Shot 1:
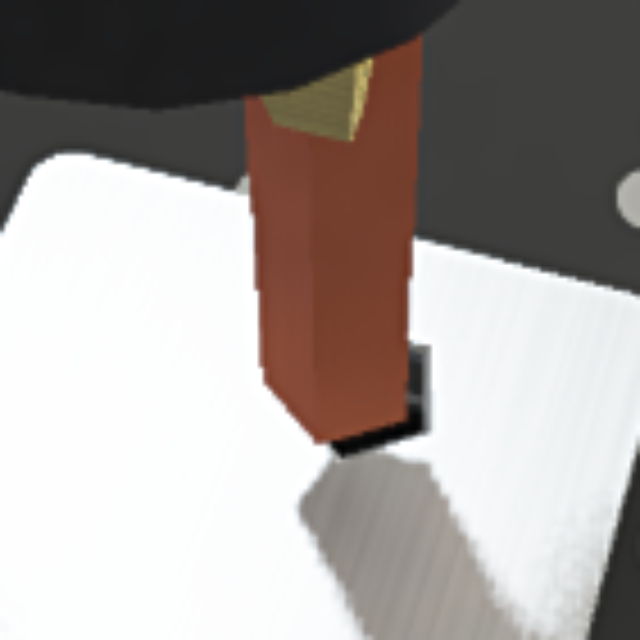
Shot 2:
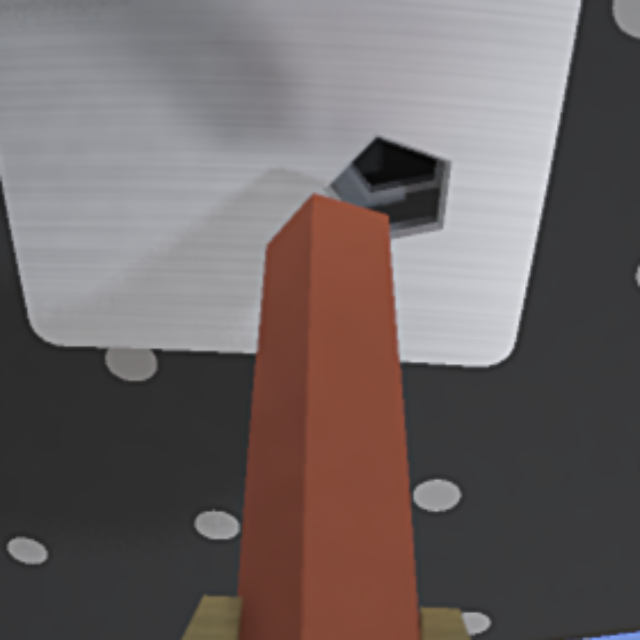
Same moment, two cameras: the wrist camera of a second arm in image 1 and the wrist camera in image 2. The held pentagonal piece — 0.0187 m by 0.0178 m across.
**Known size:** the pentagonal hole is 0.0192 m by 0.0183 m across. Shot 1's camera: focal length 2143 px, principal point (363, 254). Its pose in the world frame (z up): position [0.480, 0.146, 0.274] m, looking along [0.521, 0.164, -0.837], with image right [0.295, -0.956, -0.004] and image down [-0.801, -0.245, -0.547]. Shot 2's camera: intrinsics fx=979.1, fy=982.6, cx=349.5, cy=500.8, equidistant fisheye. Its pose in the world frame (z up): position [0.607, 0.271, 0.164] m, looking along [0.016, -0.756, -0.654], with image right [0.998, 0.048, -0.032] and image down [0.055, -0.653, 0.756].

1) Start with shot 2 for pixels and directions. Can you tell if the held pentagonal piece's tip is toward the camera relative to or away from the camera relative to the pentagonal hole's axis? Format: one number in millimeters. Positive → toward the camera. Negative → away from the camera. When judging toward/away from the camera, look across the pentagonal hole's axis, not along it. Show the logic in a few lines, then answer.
Shot 2: tip at (332, 242), pentagonal hole at (391, 192)
Shot 1: tip at (340, 385), pentagonal hole at (363, 390)
Let g be the gap along the axis, d the offset away from shot 2's camera, and s the offset to the right in shot 2
s ≈ -8.9 mm
In shot 2 it looks 7.5 mm out along the axis: 0.52 g + 0.86 d + 0.05 s = 7.5
In shot 1 it looks 0.6 mm out along the axis: 0.49 g - 0.24 d + 0.84 s = 0.6
Solving: g = 16.2 mm, d = -0.6 mm
So: 0.6
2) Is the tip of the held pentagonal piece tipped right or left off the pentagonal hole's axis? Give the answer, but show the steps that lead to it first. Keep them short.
Tip at (332, 242)
50 mm back along its center line: (332, 494)
If it were straight, that would be at (312, 494)
The difference has a component of 19.9 px right
At about 8.89 px/mm, that's 19.9 / 8.89 = 2.2 mm
Its tail end leans asin(2.2 / 50) = 3° that way, so its tip points left
So: Left
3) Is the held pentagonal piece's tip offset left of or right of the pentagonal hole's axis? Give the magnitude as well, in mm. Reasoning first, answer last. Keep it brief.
Tip at (332, 242), pentagonal hole at (391, 192)
Gap along the axis ≈ 16.0 mm
Pushed straight in, it lands at (336, 187)
Its miss has a component of 54.8 px left
Scale that way ≈ 6.17 px/mm
Offset = 54.8 / 6.17 = 8.9 mm
So: 8.9 mm left
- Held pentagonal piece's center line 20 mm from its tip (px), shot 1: (339, 294)
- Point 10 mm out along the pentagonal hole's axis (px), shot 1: (363, 351)
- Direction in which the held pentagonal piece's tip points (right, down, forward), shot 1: [-0.01, 0.58, 0.81]
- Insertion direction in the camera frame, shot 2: [0.03, -0.76, 0.65]
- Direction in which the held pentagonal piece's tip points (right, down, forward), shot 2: [-0.01, -0.76, 0.65]
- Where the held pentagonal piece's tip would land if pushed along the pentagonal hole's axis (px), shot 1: (341, 446)
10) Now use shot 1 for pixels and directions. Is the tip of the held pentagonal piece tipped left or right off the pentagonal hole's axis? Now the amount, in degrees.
1° left
